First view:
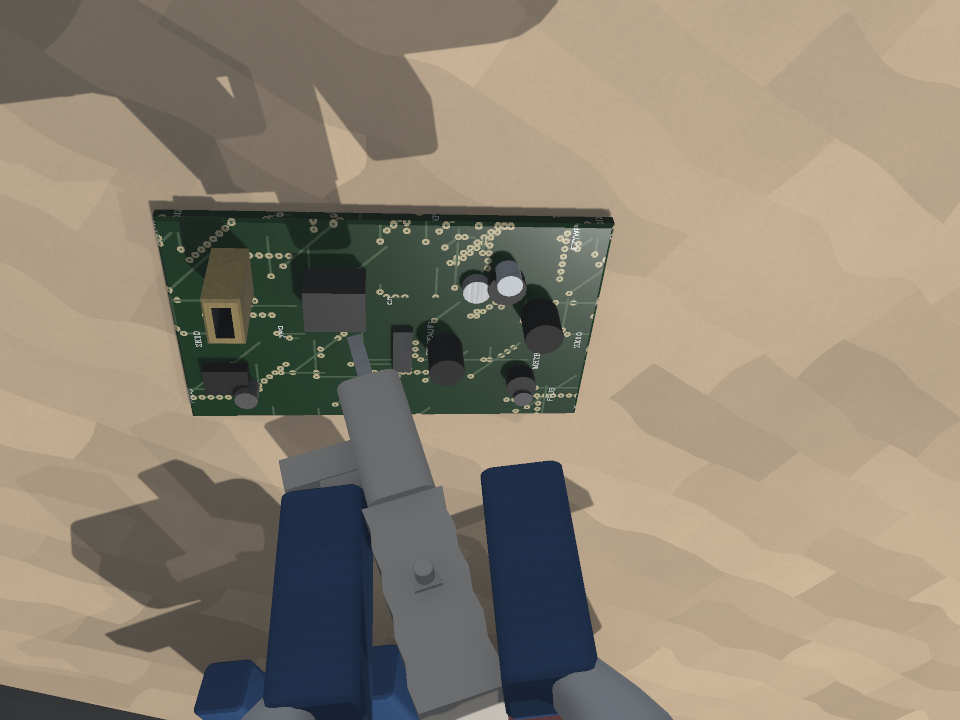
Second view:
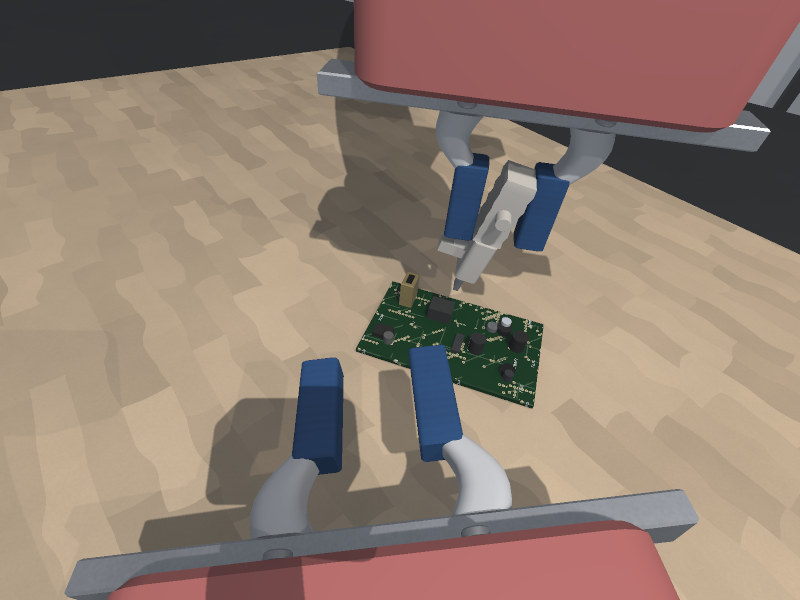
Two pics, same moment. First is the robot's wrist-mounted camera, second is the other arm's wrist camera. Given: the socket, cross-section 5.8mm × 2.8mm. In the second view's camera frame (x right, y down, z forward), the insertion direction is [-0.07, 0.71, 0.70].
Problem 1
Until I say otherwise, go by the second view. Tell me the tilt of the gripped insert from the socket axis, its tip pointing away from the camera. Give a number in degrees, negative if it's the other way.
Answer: 7

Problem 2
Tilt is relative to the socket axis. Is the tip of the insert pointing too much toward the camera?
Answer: No

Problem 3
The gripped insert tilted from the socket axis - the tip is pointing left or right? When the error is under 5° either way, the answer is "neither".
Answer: left

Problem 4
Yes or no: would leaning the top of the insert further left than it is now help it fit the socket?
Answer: yes

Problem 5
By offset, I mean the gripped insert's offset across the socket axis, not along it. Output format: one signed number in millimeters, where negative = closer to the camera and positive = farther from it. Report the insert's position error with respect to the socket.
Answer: -4.0

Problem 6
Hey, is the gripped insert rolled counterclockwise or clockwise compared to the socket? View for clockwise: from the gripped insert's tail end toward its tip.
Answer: counterclockwise

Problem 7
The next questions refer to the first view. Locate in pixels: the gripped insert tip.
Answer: (356, 346)

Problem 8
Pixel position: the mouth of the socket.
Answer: (223, 323)

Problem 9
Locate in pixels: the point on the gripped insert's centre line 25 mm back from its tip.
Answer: (398, 487)

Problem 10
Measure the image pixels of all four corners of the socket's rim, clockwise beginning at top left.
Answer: (210, 308), (230, 308), (235, 338), (215, 338)

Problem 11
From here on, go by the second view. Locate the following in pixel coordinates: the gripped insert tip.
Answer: (455, 285)

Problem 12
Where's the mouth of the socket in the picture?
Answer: (410, 279)

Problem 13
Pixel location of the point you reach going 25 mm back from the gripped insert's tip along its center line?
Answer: (481, 243)

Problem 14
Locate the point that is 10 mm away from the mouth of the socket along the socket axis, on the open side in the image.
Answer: (412, 260)

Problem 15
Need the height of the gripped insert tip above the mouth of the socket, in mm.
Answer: 3.9

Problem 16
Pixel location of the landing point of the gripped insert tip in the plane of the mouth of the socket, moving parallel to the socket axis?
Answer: (454, 292)

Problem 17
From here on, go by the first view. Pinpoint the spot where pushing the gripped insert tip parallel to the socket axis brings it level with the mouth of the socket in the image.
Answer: (357, 328)

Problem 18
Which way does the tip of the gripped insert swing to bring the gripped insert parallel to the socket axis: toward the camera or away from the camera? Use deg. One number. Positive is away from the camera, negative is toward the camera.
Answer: 3

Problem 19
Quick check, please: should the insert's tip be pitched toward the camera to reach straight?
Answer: No

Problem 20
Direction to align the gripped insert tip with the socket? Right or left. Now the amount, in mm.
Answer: 19.1 mm left

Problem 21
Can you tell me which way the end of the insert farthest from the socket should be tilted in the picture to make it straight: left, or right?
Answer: Left

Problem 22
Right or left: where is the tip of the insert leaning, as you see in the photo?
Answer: left
